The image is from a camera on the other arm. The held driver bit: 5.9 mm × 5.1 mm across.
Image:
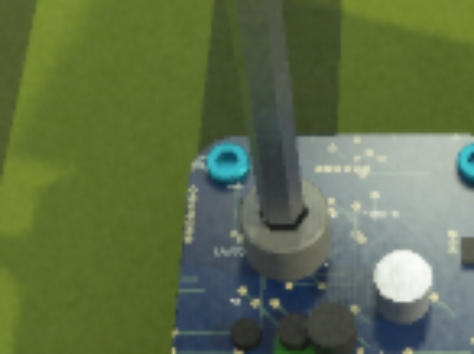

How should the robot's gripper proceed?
It's lined up and straight, so guide it straight in.
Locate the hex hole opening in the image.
(283, 211)
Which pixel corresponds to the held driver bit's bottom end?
(281, 209)
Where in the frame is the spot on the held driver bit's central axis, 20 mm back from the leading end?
(270, 122)
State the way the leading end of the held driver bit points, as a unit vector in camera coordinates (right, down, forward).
[0.04, 0.57, 0.82]
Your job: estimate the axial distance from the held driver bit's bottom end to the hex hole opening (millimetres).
1 mm
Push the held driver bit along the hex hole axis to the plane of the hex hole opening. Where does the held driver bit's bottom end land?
(282, 213)
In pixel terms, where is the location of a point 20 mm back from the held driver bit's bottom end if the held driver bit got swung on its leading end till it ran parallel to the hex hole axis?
(270, 122)
